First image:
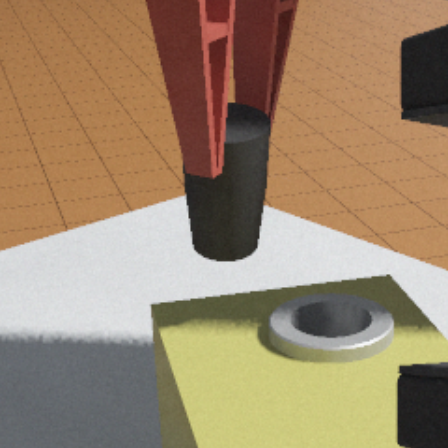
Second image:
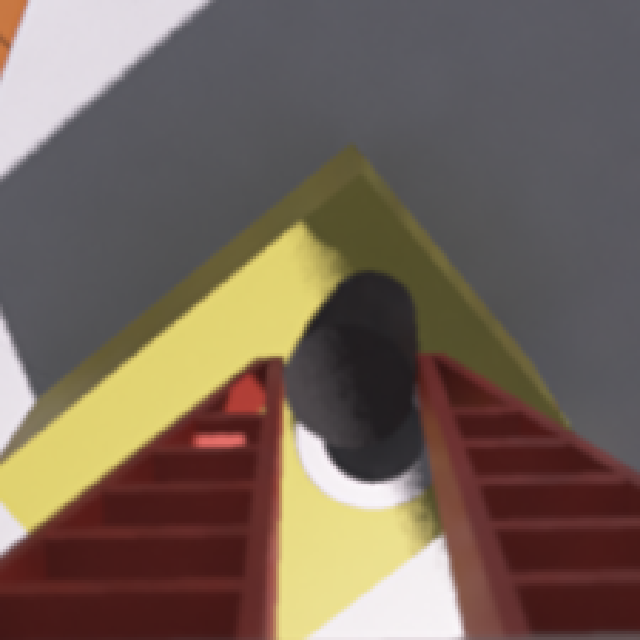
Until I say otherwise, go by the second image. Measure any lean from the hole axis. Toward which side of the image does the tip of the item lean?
Right
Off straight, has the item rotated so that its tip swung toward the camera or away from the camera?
Toward the camera
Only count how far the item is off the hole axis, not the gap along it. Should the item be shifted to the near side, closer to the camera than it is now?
No
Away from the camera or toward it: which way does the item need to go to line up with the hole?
away
